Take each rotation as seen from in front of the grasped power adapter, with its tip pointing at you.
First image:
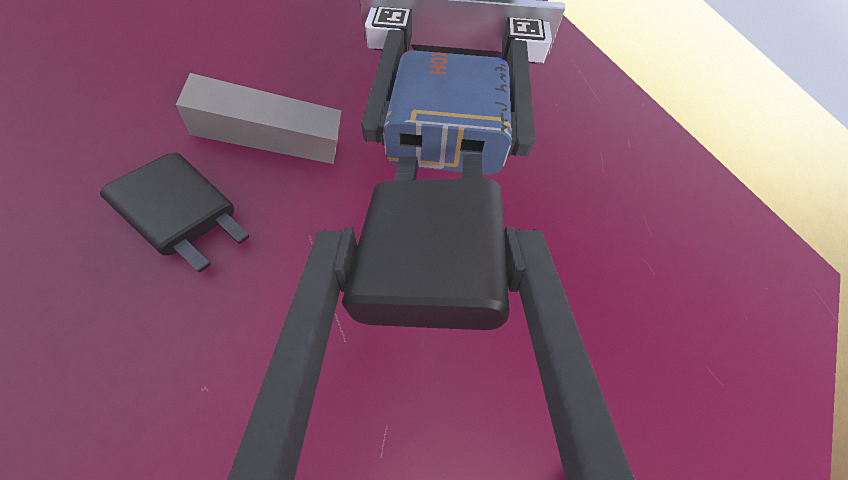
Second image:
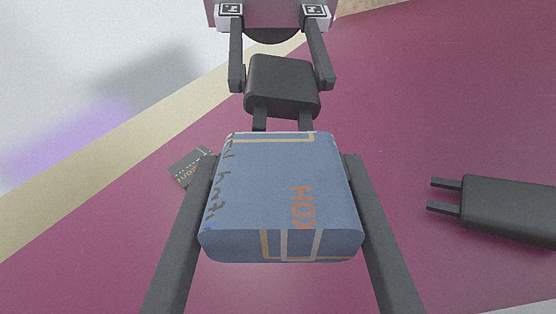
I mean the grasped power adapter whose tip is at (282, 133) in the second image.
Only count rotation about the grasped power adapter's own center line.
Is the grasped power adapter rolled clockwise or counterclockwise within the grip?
Clockwise
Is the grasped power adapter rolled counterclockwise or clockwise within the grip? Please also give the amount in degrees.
Clockwise, 7°
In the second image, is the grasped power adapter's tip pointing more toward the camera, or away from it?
Toward
